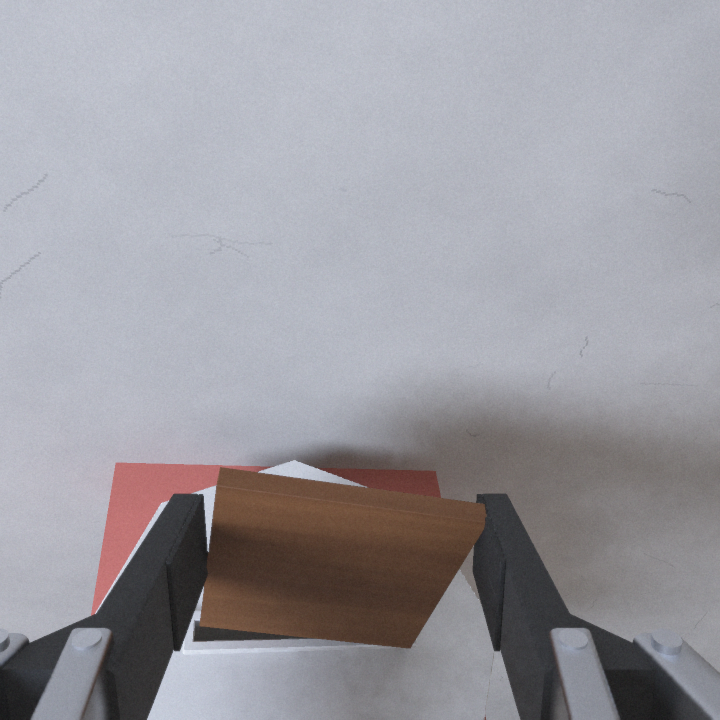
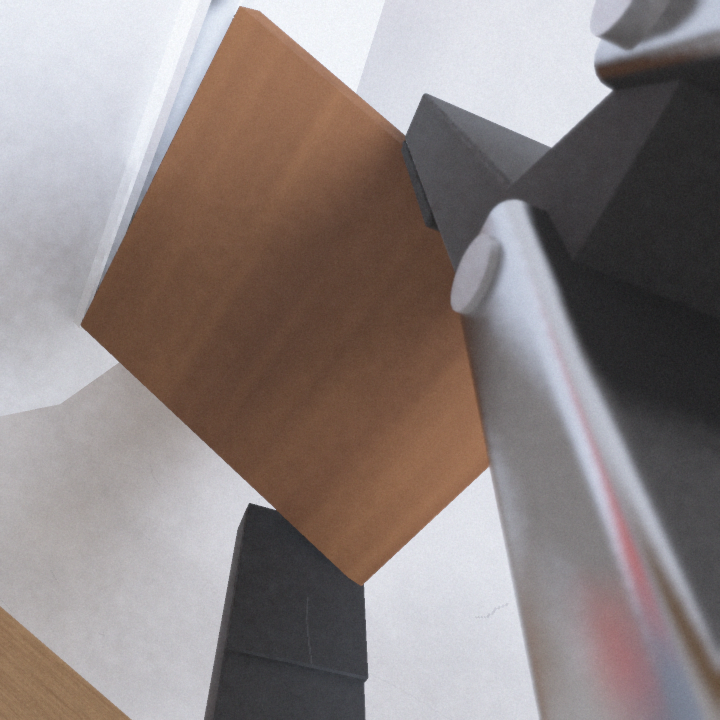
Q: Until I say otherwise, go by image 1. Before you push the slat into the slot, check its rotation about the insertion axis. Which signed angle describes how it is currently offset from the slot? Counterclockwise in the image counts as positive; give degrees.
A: -7°
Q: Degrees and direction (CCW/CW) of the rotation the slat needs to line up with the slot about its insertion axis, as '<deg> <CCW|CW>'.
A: 7 CCW
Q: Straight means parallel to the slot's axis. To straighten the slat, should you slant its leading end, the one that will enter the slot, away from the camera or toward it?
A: away
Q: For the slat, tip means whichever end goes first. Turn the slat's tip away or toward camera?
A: away
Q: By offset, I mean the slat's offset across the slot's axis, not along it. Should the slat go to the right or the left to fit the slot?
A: It should go to the left.
